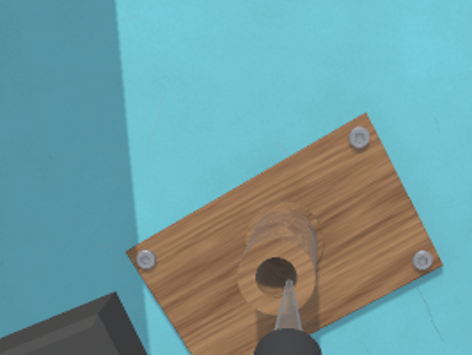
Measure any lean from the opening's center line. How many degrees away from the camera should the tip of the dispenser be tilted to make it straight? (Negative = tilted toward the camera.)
6°

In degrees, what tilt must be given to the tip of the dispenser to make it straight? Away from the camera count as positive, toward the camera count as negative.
+6°

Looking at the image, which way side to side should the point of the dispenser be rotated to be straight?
Right

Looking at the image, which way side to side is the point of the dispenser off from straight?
Left

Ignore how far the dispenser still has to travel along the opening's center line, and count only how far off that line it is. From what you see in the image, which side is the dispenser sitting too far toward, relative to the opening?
The right
